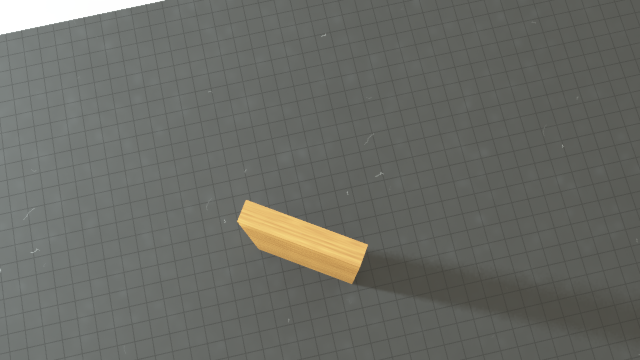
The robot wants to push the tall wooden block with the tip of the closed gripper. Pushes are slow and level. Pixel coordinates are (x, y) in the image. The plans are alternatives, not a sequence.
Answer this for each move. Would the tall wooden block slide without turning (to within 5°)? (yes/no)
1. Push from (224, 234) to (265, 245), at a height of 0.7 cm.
yes
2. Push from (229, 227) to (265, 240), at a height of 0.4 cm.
yes
